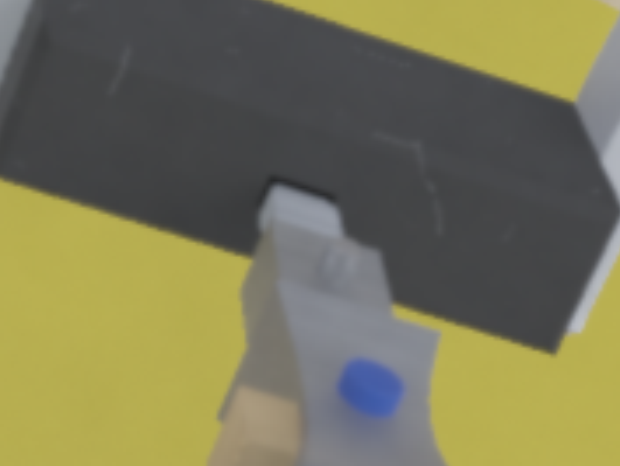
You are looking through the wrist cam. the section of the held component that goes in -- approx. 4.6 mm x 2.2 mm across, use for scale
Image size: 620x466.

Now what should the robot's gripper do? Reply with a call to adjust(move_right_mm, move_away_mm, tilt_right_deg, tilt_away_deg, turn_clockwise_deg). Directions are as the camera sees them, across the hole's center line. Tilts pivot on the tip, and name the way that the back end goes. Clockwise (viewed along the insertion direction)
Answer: adjust(0.1, -0.1, 0, 0, 0)

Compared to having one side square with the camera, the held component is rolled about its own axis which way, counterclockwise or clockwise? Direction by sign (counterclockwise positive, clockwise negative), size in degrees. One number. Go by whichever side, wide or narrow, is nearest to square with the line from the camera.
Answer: -31

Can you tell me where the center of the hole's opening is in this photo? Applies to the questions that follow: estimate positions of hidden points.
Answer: (296,201)

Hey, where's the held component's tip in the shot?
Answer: (296,203)

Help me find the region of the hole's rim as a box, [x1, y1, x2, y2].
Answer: [256, 174, 337, 227]

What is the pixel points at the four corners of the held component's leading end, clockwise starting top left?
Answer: (278,186), (323,200), (314,220), (269,206)

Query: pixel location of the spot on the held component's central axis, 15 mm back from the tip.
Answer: (317,318)

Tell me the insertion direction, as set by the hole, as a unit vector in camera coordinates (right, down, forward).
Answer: [-0.04, -0.32, 0.95]

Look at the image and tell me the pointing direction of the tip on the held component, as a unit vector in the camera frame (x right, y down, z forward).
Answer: [-0.04, -0.32, 0.95]

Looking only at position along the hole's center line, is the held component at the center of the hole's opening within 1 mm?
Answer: yes

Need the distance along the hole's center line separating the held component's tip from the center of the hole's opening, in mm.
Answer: 0 mm

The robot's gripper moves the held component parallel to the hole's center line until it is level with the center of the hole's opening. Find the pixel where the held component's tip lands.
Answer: (296,202)
